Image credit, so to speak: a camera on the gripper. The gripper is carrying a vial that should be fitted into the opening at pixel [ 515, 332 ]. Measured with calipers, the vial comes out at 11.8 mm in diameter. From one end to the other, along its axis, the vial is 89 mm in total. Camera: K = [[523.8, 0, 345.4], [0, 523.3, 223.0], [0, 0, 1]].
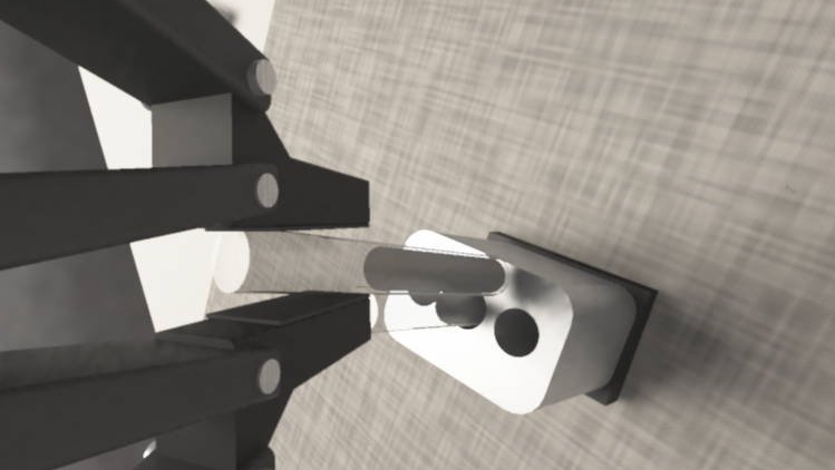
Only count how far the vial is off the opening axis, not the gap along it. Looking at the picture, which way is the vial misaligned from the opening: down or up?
Up
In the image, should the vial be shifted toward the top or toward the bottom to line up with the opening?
Toward the bottom
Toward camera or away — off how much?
2.6 mm away from the camera.
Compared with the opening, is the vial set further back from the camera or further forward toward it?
Further back
